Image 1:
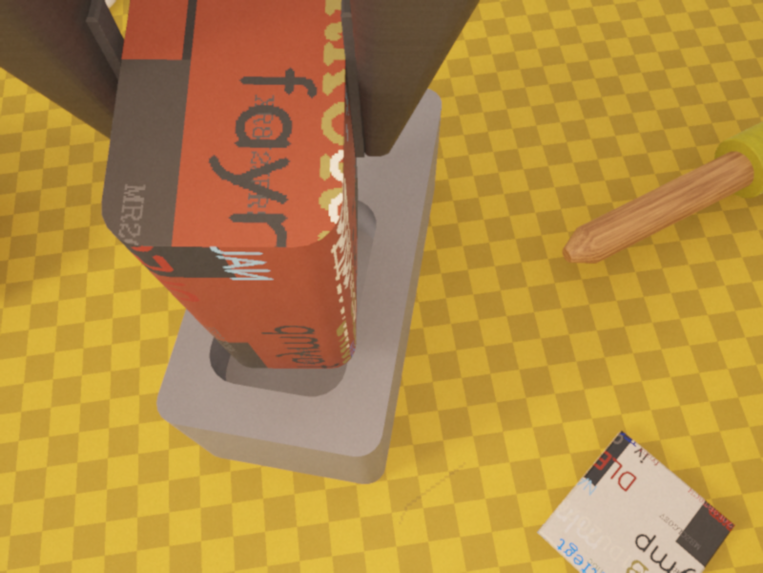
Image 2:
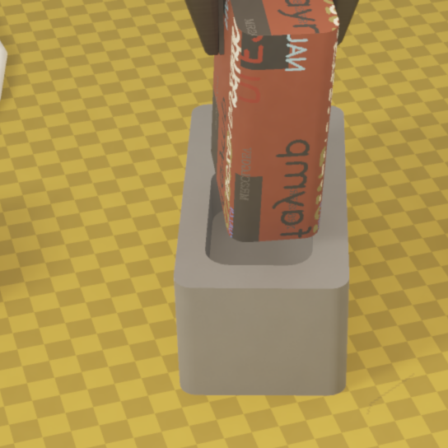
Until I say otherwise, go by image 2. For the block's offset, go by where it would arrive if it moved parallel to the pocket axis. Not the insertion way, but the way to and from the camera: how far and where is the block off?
1.3 mm too far from the camera
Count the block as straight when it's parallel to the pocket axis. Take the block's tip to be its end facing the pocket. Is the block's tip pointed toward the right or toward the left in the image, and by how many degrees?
Toward the left, 3°
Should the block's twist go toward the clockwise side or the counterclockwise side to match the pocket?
clockwise
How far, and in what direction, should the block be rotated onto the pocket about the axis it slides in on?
10 degrees clockwise
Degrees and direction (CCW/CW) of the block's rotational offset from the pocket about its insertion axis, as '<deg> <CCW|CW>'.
10 CCW
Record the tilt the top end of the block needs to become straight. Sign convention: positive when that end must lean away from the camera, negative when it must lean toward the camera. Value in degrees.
6°
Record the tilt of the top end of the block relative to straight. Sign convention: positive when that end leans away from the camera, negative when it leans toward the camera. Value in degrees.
-6°
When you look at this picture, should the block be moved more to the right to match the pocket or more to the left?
left
